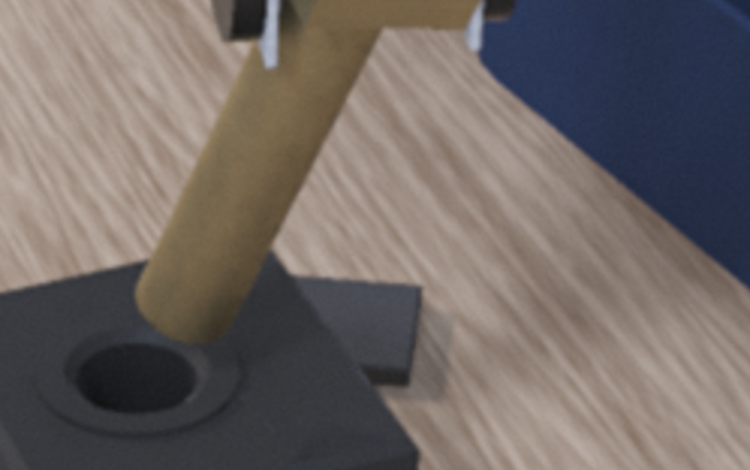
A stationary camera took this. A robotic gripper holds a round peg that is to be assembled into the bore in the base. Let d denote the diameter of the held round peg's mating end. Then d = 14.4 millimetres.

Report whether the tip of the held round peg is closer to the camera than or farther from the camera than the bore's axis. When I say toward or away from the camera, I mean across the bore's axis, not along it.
closer
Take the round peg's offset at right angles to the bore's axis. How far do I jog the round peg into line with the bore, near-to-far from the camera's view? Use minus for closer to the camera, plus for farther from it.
+2.3 mm
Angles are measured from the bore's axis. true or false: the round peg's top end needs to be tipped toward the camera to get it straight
false
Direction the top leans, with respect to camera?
Toward the camera.
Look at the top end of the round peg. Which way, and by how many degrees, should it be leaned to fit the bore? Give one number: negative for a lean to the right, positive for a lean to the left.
+19°
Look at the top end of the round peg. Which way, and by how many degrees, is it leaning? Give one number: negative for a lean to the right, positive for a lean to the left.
-19°
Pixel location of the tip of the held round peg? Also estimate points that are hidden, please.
(179, 314)
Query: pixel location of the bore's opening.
(136, 369)
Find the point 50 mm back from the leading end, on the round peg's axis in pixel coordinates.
(304, 62)
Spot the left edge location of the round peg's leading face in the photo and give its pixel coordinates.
(144, 306)
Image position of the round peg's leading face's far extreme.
(181, 288)
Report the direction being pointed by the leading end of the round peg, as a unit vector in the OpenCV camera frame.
[-0.33, 0.64, 0.69]
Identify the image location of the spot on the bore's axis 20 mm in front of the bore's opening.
(135, 255)
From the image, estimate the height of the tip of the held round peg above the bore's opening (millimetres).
11.4 mm
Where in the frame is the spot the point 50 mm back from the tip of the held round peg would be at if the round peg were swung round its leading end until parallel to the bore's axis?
(180, 7)
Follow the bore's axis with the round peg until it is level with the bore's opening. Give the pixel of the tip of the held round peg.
(179, 379)
